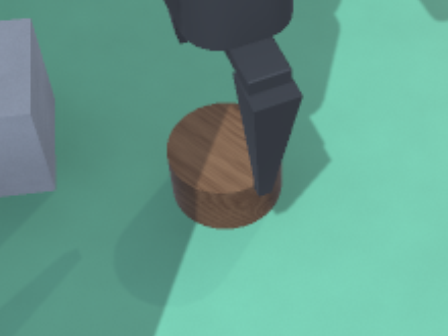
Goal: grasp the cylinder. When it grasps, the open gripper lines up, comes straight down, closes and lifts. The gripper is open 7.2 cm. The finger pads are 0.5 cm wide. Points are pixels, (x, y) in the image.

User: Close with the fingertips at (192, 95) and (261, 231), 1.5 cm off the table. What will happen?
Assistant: It's held firmly, and lifts cleanly.
